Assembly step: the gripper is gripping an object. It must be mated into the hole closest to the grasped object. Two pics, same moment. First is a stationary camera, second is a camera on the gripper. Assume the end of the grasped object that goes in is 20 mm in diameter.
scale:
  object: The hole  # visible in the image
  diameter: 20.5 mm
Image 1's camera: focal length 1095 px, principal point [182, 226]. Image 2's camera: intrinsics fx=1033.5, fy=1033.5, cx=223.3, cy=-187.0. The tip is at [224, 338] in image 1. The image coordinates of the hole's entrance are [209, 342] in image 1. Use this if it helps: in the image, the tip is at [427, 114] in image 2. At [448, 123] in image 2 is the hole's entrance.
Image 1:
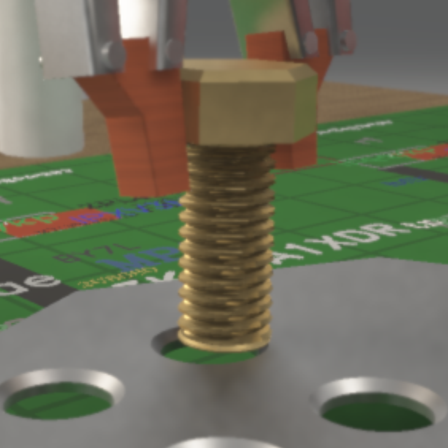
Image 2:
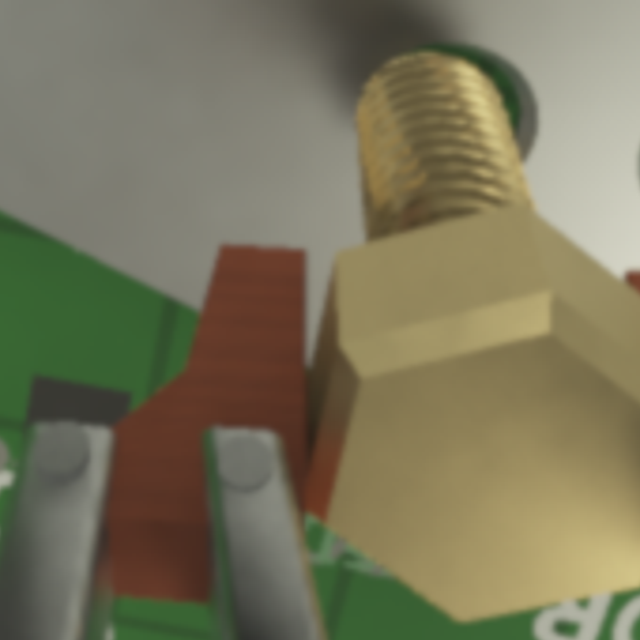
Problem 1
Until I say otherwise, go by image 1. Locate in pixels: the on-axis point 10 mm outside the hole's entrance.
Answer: [209, 296]
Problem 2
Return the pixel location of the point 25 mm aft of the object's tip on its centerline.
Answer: [226, 222]
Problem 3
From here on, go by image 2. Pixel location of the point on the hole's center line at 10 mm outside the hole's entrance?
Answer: [461, 166]
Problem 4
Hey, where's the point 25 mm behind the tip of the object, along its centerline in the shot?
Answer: [452, 234]
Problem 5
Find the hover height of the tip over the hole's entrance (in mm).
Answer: 0
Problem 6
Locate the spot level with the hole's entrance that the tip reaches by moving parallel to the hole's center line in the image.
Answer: [427, 112]
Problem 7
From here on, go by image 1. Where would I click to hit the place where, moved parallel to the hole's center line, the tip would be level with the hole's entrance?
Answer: [224, 340]
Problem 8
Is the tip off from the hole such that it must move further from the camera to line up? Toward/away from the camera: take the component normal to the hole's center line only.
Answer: no
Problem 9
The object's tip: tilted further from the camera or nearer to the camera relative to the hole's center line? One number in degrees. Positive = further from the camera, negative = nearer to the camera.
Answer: -1.2
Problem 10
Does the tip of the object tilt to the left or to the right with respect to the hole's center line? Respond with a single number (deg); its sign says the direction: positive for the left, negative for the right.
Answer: 1.0
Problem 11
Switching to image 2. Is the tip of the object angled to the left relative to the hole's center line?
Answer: no
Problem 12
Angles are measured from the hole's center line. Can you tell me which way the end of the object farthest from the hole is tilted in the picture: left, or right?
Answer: Left
